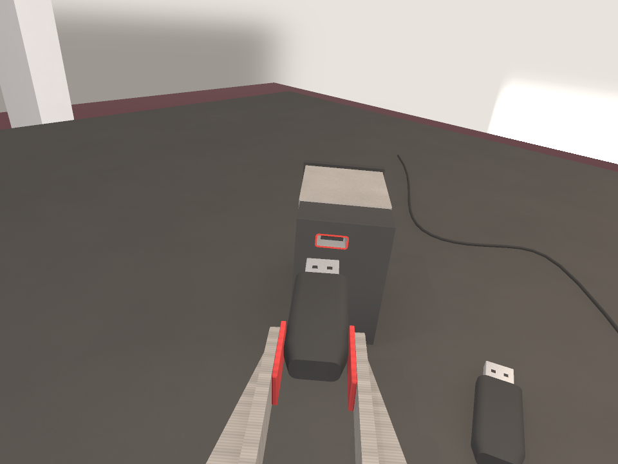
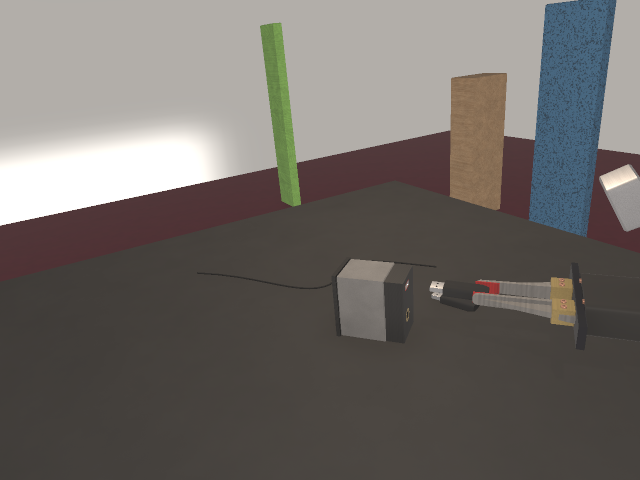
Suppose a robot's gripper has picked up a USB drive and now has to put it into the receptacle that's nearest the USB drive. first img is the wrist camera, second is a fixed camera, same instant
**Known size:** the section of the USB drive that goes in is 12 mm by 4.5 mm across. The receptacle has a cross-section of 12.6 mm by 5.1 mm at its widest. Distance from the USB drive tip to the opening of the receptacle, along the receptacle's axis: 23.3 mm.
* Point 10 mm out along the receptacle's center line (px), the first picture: (331, 253)
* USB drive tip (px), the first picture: (322, 263)
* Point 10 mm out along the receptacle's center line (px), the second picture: (417, 286)

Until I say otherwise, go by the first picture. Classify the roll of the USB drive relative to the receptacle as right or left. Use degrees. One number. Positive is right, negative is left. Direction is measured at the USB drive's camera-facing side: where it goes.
-2
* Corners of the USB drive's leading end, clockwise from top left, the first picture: (306, 257), (339, 259), (338, 269), (306, 267)
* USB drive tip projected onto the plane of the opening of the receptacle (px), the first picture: (324, 233)
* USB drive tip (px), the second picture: (430, 286)
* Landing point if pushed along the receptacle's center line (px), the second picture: (406, 283)

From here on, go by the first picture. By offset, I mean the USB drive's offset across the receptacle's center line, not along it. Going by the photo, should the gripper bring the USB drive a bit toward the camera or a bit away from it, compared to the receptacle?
A bit away from the camera, 3.7 mm.

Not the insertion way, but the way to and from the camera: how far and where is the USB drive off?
3.7 mm too close to the camera
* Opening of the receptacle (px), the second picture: (406, 285)
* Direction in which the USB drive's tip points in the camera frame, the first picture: [0.07, -0.50, 0.86]
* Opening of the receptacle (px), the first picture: (331, 241)
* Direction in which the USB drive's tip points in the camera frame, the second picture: [-0.93, -0.10, 0.37]
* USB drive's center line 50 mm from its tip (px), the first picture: (314, 368)
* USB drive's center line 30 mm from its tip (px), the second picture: (464, 290)

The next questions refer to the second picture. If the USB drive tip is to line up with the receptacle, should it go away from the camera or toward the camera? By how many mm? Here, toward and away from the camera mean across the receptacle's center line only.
Away, 4.7 mm

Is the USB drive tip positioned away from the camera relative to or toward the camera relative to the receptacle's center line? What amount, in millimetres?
Toward, 4.7 mm
